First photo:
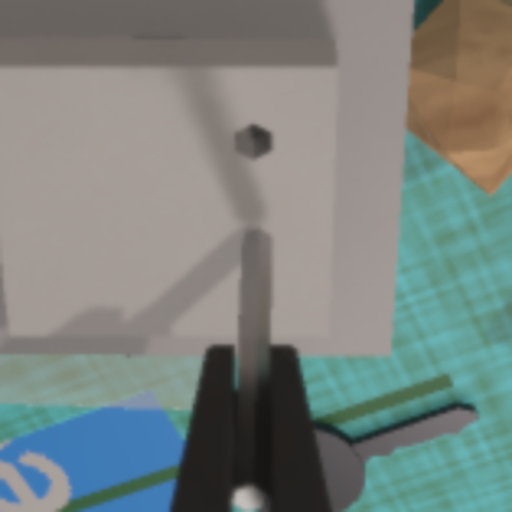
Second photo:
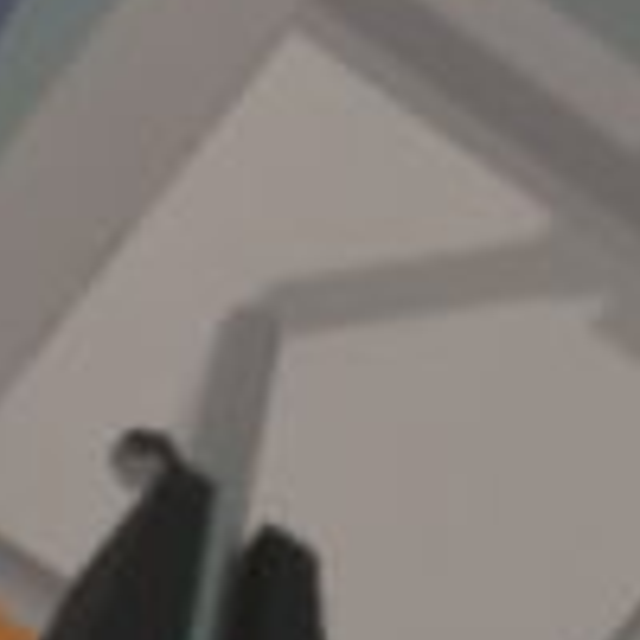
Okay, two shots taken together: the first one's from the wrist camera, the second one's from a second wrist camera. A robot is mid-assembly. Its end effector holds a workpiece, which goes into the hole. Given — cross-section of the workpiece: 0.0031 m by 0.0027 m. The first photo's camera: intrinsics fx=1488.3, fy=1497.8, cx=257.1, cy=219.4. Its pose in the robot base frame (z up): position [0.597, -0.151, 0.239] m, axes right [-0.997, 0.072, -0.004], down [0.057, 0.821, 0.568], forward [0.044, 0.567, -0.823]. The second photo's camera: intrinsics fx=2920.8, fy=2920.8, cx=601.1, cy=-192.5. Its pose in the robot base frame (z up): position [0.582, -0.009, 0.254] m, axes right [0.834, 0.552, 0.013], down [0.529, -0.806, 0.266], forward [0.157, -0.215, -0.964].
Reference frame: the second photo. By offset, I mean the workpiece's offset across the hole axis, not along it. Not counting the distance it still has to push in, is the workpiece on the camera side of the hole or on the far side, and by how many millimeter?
On the camera side, 9.2 mm.

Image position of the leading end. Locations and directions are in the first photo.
(257, 239)

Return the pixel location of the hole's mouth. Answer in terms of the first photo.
(253, 142)

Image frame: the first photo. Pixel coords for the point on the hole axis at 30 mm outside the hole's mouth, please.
(251, 351)

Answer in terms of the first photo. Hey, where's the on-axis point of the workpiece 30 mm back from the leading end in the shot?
(250, 462)

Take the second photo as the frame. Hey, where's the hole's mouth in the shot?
(145, 460)

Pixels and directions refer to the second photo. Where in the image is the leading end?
(250, 328)

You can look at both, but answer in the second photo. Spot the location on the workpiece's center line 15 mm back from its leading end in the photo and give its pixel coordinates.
(219, 480)

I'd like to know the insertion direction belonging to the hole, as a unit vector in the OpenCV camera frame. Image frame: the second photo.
[-0.01, -0.27, 0.96]

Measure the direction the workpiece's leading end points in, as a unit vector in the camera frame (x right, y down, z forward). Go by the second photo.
[-0.02, -0.27, 0.96]

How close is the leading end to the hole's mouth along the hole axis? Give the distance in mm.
1.7 mm

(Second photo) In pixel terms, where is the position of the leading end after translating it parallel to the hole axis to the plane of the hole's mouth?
(254, 313)

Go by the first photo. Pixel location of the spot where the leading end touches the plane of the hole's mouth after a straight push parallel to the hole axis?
(257, 229)
